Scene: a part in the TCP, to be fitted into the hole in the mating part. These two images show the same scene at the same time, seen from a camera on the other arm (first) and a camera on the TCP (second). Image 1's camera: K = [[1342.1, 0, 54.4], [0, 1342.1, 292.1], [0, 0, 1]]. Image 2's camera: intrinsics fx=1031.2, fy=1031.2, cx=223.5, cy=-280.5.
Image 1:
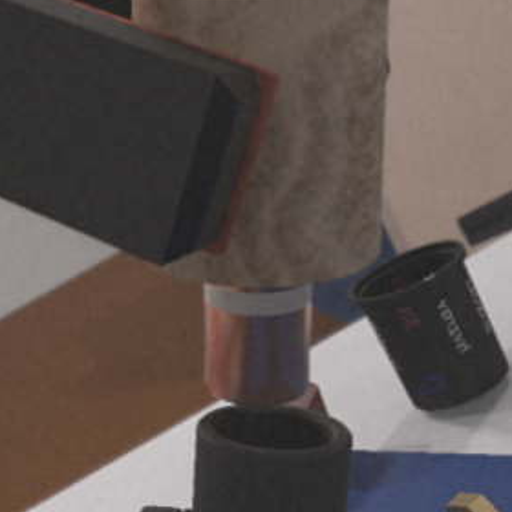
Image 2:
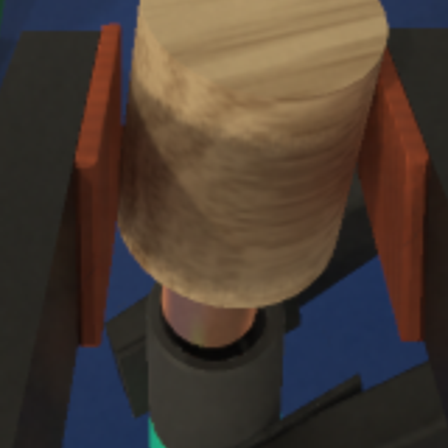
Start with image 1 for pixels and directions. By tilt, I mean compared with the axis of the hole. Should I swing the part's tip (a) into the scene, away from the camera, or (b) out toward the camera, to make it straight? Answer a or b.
b

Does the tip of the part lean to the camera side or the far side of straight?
It leans to the far side, by 7°.

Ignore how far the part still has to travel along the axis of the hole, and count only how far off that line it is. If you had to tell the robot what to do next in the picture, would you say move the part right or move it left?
I'd say move it right.

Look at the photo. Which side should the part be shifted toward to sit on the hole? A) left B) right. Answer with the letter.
B

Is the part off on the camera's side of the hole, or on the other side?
the other side

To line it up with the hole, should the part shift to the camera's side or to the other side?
the camera's side

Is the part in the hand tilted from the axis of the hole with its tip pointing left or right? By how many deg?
Right, 3°

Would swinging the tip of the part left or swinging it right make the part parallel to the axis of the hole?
Left

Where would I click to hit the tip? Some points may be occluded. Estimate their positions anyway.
(257, 385)

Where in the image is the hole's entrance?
(274, 427)

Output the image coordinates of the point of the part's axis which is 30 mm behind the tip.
(258, 89)

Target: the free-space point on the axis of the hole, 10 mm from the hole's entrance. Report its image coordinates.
(280, 330)

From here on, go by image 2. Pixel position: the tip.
(208, 303)

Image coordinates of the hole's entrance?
(215, 307)

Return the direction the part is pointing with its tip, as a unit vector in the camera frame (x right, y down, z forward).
[-0.14, 0.91, 0.39]

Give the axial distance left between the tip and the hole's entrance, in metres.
0.0036 m

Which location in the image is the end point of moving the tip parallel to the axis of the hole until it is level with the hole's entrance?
(208, 326)

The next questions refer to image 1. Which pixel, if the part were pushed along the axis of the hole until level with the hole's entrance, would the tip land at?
(255, 420)
